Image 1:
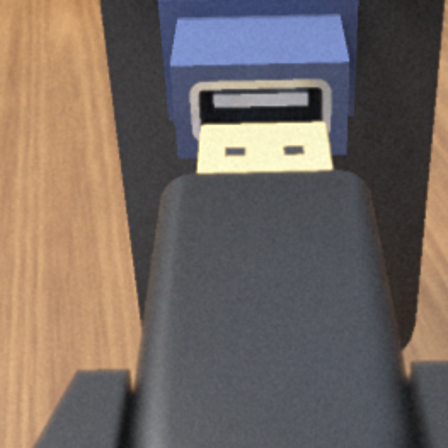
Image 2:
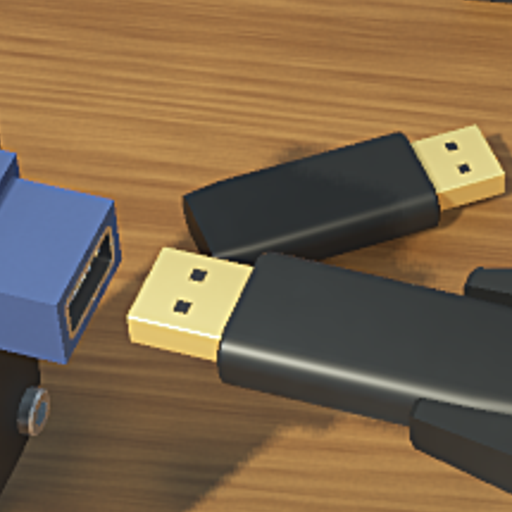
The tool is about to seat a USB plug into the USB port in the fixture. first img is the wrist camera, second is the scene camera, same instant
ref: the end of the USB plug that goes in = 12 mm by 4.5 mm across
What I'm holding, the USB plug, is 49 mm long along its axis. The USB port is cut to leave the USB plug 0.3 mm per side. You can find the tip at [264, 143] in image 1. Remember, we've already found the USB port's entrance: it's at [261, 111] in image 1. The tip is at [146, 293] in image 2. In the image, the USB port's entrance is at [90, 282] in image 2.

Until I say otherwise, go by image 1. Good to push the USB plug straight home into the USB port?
Yes. It's lined up and straight, so guide it straight in.
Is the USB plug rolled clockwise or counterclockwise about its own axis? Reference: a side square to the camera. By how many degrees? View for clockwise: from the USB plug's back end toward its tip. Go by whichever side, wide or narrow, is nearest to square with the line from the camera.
0 degrees
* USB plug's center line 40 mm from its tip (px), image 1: [272, 441]
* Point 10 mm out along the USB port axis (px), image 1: [262, 159]
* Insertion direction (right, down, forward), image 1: [-0.03, -0.60, 0.80]
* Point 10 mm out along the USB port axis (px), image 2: [169, 300]
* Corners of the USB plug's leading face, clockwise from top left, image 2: [163, 245], [166, 271], [129, 342], [125, 316]
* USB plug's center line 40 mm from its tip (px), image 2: [469, 368]
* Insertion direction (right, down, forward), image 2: [-0.96, -0.23, 0.13]
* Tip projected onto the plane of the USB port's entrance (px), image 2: [90, 280]
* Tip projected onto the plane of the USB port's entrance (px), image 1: [263, 111]
